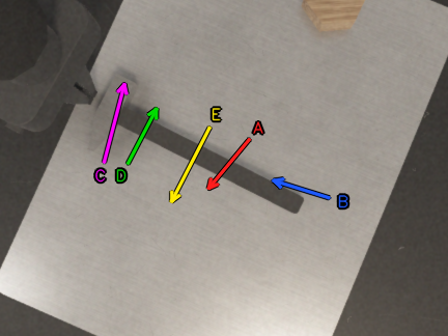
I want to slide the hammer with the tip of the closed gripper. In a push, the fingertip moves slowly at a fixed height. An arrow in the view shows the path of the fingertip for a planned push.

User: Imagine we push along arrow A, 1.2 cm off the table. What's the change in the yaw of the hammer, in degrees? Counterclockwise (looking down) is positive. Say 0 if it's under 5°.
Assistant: -20
